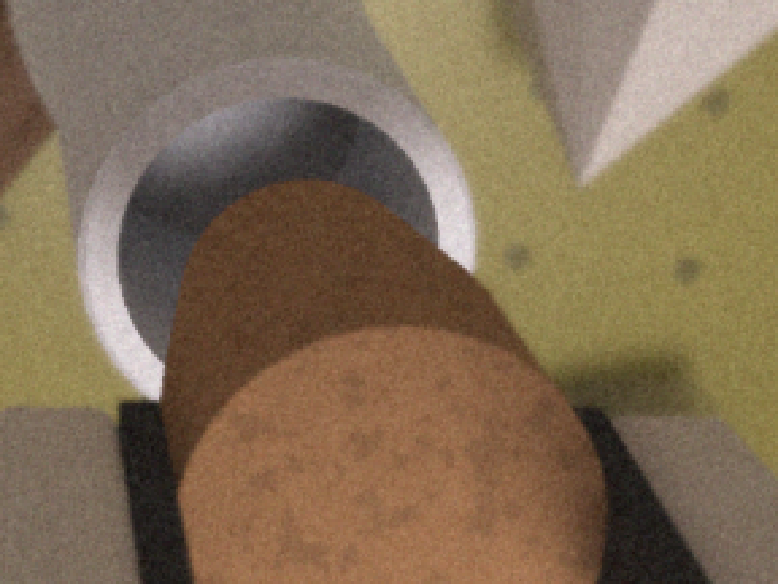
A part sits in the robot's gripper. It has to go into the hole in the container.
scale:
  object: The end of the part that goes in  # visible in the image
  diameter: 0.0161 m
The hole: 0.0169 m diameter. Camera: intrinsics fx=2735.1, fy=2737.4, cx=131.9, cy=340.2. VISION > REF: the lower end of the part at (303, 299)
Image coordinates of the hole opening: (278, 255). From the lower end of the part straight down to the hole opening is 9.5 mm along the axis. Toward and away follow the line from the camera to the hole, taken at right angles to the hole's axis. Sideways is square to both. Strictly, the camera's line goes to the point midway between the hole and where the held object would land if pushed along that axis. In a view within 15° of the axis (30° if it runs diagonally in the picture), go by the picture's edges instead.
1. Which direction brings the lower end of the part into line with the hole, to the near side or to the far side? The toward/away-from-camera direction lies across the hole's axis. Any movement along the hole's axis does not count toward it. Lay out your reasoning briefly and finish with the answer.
Tip at (303, 299), hole at (278, 255)
Gap along the axis ≈ 9.5 mm
Pushed straight in, it lands at (281, 240)
Its miss has a component of 13.1 px to the near side
Scale that way ≈ 18.14 px/mm
Offset = 13.1 / 18.14 = 0.7 mm
So: Far side
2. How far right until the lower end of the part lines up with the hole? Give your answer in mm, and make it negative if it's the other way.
-0.4
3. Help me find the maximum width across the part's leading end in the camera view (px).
248 px
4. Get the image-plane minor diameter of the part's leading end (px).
232 px
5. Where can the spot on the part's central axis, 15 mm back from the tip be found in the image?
(343, 406)
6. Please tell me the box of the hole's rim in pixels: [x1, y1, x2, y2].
[117, 98, 439, 405]
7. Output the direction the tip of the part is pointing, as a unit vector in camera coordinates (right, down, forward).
[-0.06, -0.33, 0.94]
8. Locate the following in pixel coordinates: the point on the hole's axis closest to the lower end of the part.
(300, 314)
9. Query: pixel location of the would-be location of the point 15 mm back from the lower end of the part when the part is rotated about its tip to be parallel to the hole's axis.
(345, 410)
